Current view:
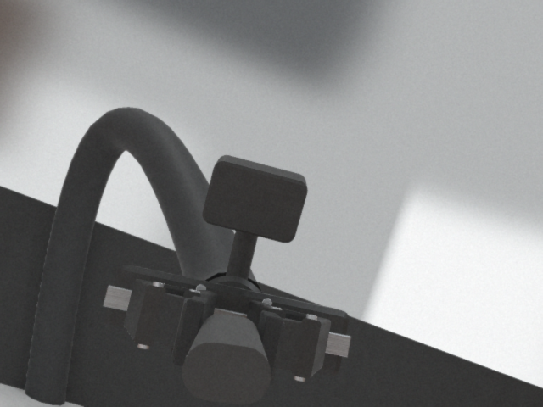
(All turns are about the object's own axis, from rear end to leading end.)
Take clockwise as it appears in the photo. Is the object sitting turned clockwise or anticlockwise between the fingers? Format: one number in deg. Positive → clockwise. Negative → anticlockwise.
-3.8
